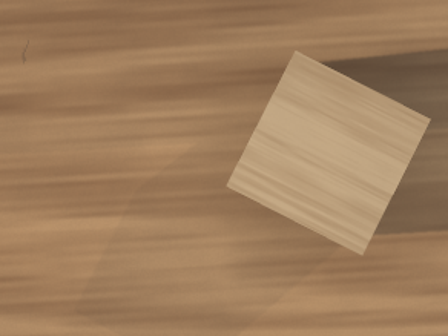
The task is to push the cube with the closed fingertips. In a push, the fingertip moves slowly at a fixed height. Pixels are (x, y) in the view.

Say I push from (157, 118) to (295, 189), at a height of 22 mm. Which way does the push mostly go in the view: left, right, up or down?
right

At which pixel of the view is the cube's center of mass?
(326, 151)

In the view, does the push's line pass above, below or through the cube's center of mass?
Below it

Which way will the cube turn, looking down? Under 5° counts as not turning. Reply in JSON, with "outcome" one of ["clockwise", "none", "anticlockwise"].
{"outcome": "anticlockwise"}
